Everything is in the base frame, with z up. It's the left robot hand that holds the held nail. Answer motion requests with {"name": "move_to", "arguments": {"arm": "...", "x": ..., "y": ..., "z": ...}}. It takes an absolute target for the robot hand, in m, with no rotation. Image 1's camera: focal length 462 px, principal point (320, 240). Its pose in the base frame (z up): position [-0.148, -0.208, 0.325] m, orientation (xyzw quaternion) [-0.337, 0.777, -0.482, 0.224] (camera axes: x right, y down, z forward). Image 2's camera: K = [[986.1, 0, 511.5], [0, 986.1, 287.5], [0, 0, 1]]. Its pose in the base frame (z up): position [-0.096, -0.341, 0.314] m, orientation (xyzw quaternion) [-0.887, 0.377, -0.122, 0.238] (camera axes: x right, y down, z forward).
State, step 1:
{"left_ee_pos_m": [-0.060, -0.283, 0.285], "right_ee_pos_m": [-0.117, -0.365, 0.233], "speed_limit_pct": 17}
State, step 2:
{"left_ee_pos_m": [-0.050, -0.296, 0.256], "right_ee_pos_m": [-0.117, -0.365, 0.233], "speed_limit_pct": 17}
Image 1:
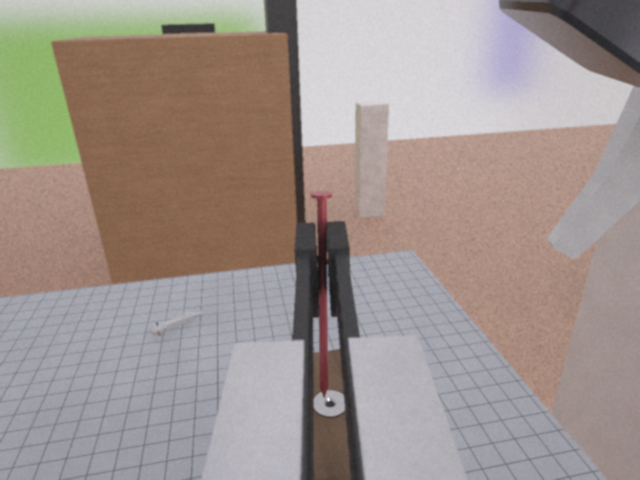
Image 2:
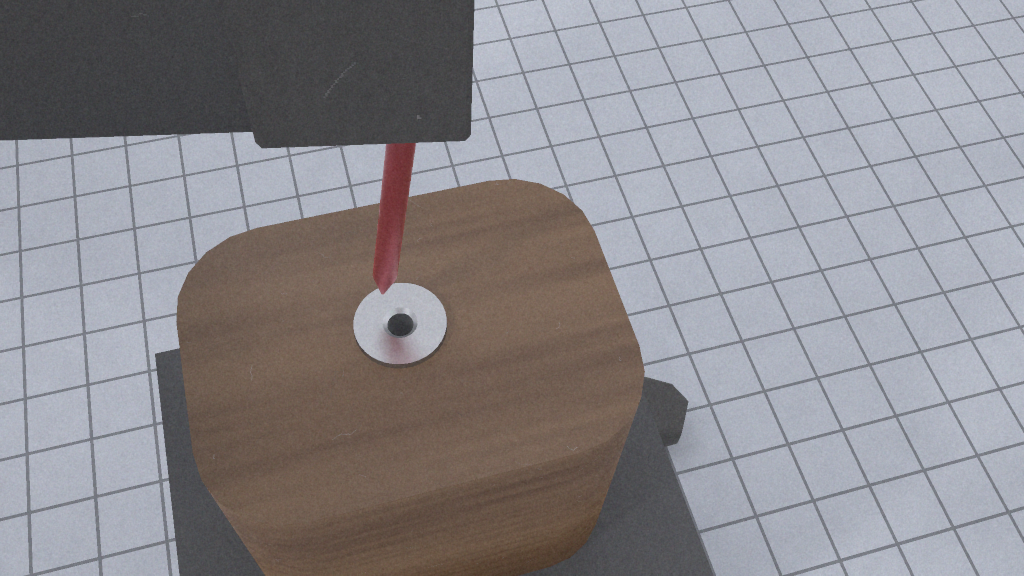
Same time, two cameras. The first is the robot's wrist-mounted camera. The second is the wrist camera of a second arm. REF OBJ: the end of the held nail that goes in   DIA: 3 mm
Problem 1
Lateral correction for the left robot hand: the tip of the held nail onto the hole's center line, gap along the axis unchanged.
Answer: {"name": "move_to", "arguments": {"arm": "left", "x": -0.050, "y": -0.299, "z": 0.256}}
